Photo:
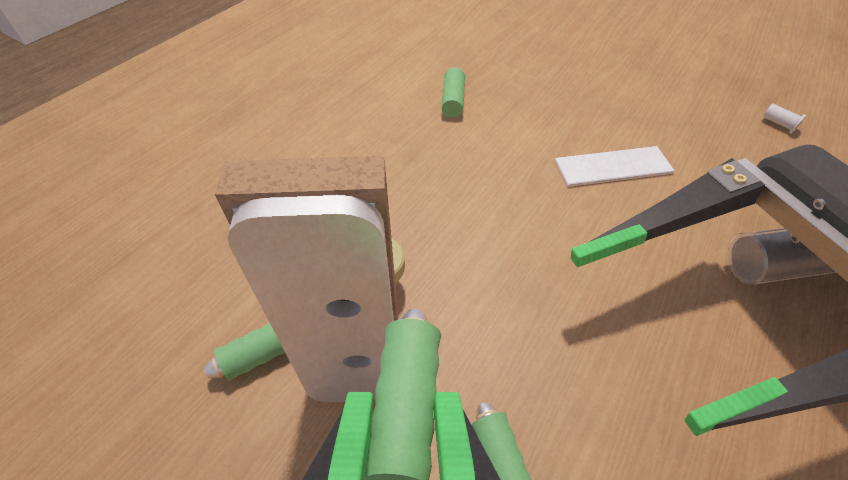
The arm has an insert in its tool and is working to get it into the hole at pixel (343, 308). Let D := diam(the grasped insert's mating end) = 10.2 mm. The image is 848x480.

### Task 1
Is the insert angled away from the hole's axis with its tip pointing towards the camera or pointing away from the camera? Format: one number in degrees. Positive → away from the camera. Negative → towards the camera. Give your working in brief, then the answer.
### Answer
If it were straight, the insert would be seen about 60° from end-on
It's seen about 57° from end-on
Its tail end leans 60 - 57 = 3° towards the camera, so its tip points away from the camera
=> 3
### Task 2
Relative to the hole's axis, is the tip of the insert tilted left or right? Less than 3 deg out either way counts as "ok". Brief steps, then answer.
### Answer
Tip at (415, 313)
30 mm back along its center line: (404, 407)
If it were straight, that would be at (420, 409)
The difference has a component of 16.3 px left
At about 3.69 px/mm, that's 16.3 / 3.69 = 4.4 mm
Its tail end leans asin(4.4 / 30) = 8° that way, so its tip points right
=> Right
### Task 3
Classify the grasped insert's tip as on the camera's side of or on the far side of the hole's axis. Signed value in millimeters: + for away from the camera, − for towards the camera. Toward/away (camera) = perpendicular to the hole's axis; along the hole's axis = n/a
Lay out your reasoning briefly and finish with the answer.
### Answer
Tip at (415, 313), hole at (343, 308)
Gap along the axis ≈ 8.5 mm
Pushed straight in, it lands at (414, 290)
Its miss has a component of 17.4 px towards the camera
Scale that way ≈ 1.62 px/mm
Offset = 17.4 / 1.62 = 10.7 mm
=> -10.7
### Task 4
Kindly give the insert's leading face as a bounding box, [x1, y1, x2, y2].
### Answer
[406, 308, 424, 318]
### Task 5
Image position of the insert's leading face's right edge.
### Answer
(424, 314)
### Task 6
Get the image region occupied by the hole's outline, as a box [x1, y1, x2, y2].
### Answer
[325, 299, 360, 317]
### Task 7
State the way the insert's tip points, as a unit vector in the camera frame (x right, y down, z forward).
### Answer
[0.07, -0.75, 0.66]
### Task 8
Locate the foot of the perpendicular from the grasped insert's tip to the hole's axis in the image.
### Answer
(342, 331)
